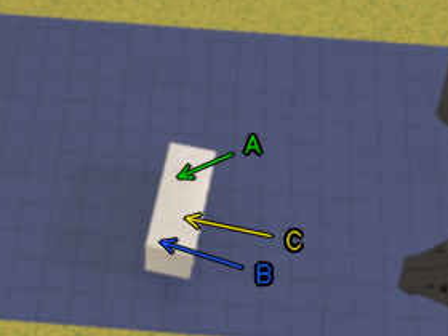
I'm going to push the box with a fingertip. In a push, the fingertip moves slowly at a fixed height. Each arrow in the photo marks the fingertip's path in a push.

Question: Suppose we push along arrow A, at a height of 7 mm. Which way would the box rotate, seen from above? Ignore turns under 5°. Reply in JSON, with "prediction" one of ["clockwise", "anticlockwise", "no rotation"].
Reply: {"prediction": "anticlockwise"}

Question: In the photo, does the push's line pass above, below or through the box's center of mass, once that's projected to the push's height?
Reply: Above it

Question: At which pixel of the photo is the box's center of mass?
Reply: (179, 211)

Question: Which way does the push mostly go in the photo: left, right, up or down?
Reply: left

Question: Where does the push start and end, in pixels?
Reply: From (232, 154) to (179, 176)
